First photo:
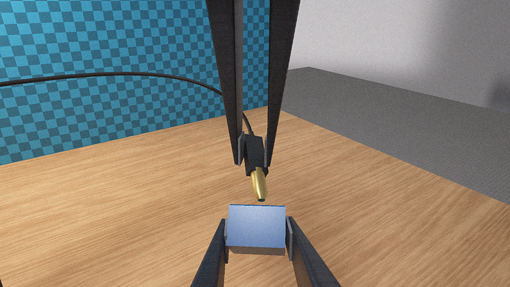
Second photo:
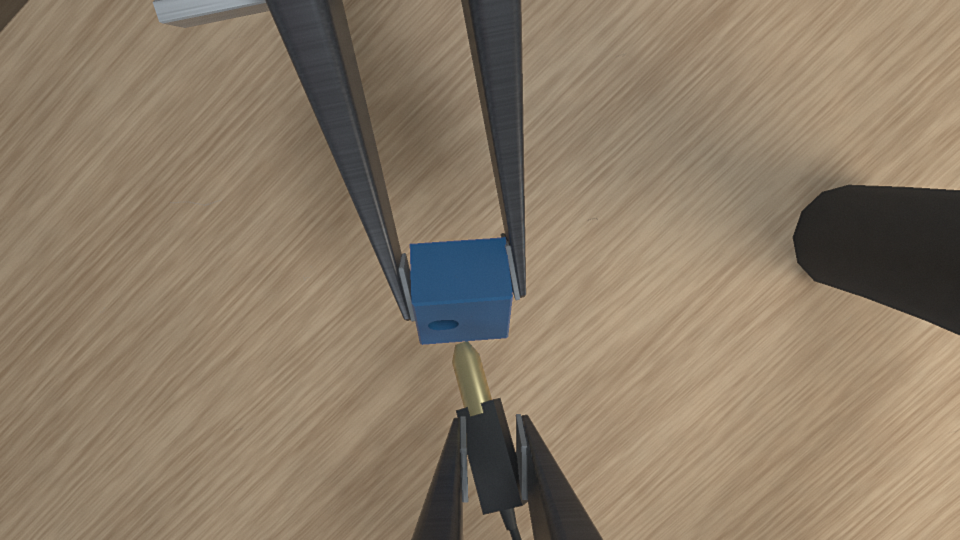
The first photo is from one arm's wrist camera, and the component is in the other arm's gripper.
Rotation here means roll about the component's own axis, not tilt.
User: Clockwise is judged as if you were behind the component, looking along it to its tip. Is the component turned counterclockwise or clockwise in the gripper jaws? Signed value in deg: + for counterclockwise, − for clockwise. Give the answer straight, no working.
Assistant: 24
